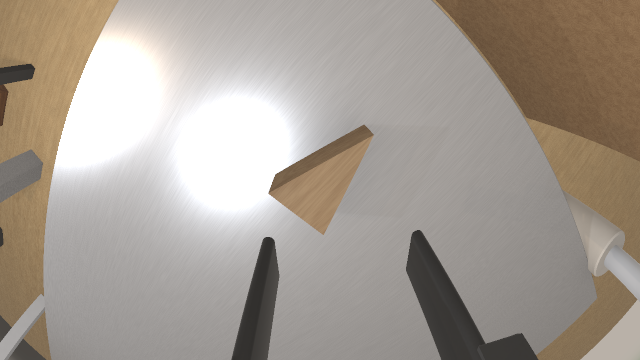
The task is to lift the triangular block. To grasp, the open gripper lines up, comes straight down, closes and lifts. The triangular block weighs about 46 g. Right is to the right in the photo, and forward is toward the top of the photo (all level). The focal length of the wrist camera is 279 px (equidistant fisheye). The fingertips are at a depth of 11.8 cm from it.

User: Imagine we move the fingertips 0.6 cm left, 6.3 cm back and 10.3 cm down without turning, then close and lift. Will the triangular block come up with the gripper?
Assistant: No.

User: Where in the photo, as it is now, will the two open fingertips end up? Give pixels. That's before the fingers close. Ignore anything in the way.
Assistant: (289, 242) and (356, 240)
